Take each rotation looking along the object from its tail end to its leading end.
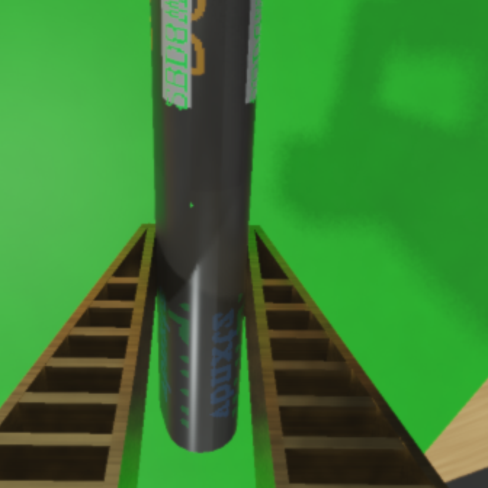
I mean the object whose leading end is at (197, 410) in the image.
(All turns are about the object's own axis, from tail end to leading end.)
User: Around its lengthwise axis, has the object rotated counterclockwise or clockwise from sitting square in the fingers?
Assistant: counterclockwise
